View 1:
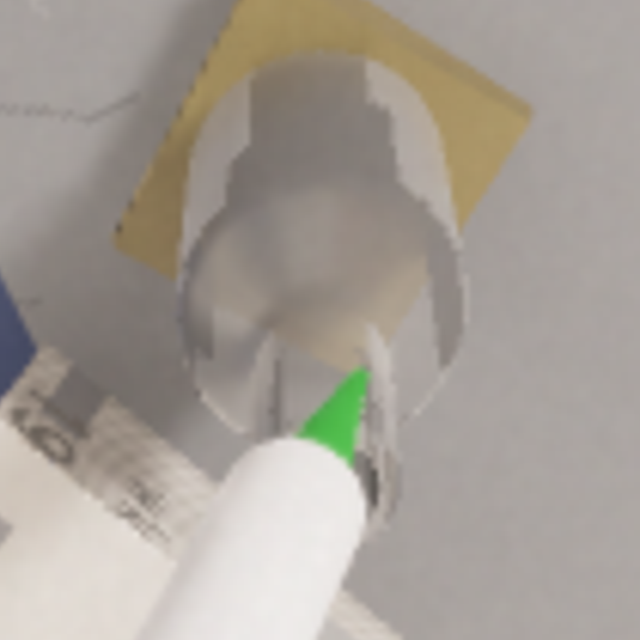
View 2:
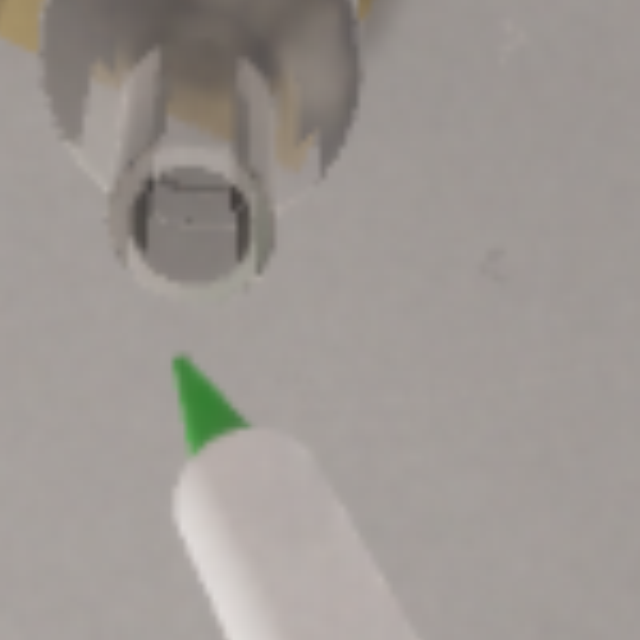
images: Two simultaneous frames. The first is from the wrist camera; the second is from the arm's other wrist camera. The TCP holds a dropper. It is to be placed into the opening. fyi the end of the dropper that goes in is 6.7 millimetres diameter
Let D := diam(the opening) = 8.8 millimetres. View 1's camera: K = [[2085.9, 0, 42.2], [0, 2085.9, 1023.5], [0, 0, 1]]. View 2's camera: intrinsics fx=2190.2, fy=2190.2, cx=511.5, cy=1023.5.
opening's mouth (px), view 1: (325, 491)
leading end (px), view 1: (359, 375)
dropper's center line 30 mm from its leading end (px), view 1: (270, 553)
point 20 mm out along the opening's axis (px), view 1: (329, 615)
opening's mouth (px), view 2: (191, 226)
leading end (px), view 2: (180, 362)
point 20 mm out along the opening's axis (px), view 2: (184, 342)
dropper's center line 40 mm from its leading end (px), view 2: (311, 621)
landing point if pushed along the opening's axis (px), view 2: (181, 361)
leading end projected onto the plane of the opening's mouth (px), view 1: (359, 373)
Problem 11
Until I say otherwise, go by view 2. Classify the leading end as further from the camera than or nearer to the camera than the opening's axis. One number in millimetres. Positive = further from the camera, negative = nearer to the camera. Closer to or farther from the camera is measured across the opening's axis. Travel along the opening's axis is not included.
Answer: +10
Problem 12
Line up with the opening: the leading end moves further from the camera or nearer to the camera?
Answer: nearer
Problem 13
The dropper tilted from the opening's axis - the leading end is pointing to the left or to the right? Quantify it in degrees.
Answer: left, 13.1 degrees
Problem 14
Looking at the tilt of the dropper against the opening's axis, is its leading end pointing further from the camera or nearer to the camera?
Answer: further
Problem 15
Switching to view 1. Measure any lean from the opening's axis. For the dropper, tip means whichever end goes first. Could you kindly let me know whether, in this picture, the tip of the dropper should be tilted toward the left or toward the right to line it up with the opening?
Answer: The tip should be tilted toward the left.
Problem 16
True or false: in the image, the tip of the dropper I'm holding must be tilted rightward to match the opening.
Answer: False
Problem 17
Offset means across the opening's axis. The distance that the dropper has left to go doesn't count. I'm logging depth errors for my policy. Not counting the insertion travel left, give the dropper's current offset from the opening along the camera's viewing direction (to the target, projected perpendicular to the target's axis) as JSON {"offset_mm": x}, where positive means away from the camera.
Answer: {"offset_mm": -10}
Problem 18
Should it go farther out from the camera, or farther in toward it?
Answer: Farther out from the camera, 10 mm.
